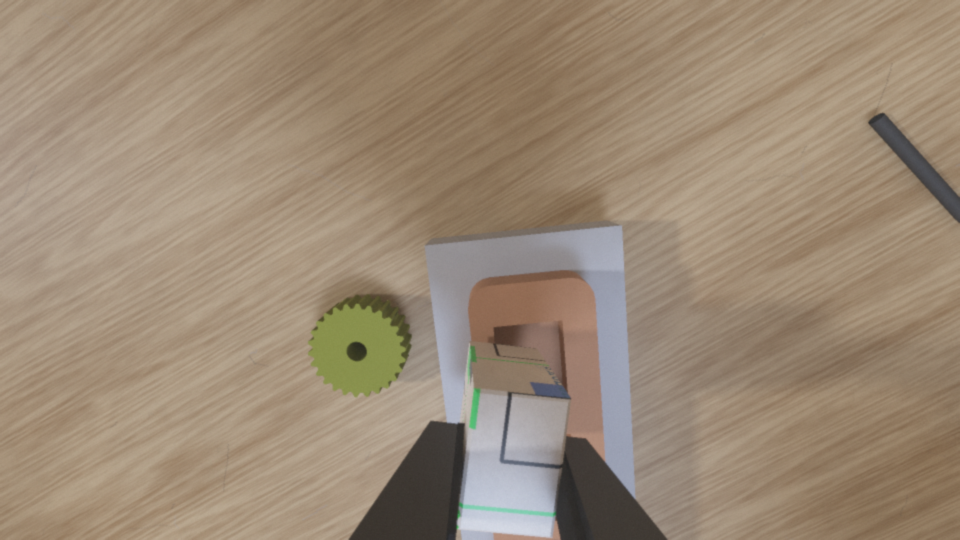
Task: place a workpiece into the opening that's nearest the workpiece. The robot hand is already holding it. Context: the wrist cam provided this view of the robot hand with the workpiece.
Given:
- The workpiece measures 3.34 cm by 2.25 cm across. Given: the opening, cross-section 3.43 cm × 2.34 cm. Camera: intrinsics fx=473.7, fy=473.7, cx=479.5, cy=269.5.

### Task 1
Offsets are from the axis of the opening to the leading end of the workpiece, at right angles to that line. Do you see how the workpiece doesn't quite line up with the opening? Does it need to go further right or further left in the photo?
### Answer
It needs to go further right.
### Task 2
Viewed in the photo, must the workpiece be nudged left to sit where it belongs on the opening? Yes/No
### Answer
No
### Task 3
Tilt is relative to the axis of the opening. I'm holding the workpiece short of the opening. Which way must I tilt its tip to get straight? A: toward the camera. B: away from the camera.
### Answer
A
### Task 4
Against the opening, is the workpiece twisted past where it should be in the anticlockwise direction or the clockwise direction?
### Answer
clockwise
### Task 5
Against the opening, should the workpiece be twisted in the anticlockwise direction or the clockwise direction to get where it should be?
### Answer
anticlockwise
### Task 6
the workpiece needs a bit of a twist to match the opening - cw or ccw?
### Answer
ccw
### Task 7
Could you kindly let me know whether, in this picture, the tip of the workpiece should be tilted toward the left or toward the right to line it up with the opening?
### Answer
The tip should be tilted toward the right.
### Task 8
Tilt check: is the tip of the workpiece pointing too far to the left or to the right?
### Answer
left
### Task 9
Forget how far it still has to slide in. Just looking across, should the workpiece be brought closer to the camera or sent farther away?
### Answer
closer
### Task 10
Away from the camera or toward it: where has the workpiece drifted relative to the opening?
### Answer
Away from it
